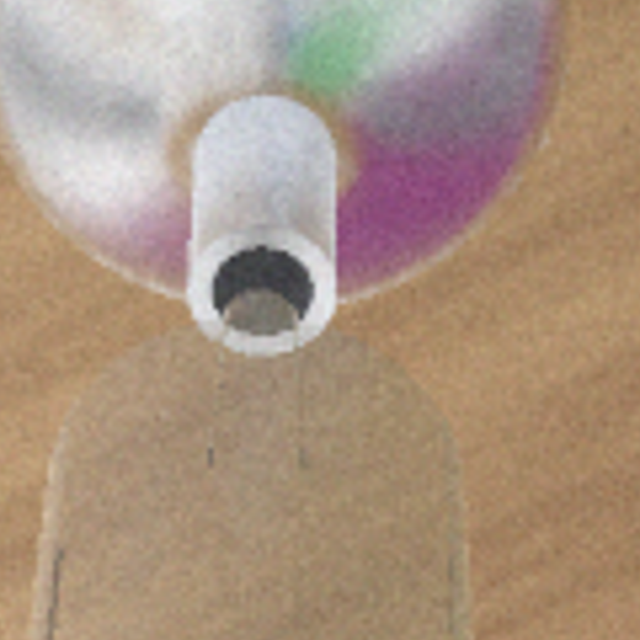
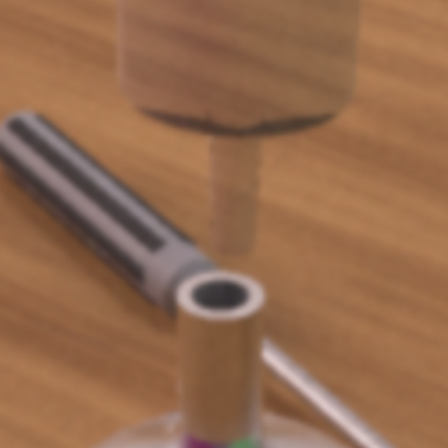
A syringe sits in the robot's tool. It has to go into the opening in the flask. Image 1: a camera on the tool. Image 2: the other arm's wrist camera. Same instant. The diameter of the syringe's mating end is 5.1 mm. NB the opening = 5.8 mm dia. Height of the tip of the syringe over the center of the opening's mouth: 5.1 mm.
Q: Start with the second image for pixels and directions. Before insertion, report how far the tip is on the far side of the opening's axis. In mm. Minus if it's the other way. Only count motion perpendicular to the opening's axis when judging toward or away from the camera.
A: +0.5
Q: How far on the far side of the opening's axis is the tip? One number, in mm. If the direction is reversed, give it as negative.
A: +0.5
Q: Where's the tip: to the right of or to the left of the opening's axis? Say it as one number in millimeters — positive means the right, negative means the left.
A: +1.2
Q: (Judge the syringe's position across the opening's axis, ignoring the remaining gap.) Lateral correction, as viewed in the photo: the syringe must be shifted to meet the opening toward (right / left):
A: Left
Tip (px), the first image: x=260, y=322
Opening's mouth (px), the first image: x=262, y=291
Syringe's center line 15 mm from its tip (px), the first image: x=256, y=483
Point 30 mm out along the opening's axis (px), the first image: x=254, y=631
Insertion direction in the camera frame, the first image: [0.01, -0.72, 0.70]
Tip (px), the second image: x=233, y=245
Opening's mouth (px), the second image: x=220, y=295
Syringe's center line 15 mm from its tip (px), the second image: x=236, y=95
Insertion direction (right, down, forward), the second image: [-0.03, 0.72, 0.69]
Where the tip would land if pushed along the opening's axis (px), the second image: x=233, y=292
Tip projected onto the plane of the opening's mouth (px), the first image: x=262, y=271
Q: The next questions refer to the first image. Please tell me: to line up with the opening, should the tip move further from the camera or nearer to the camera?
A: Further
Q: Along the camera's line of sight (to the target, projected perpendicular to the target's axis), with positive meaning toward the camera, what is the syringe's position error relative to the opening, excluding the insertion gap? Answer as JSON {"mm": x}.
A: {"mm": 1.3}
